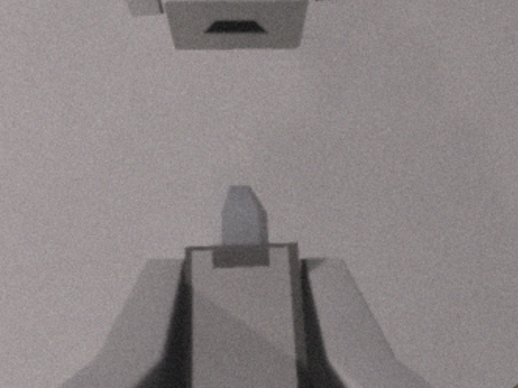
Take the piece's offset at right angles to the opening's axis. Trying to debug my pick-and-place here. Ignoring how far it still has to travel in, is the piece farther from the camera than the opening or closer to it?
Farther
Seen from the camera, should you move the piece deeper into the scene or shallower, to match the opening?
Shallower
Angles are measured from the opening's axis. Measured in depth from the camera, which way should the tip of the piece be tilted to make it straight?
Away from the camera
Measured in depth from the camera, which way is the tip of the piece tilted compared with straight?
Toward the camera
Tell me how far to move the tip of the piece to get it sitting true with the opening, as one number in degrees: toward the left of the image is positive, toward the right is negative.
-2°
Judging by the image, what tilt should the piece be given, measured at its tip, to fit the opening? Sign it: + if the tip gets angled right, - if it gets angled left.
2°
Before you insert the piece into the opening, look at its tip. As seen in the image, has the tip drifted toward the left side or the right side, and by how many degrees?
The left side, 2 degrees
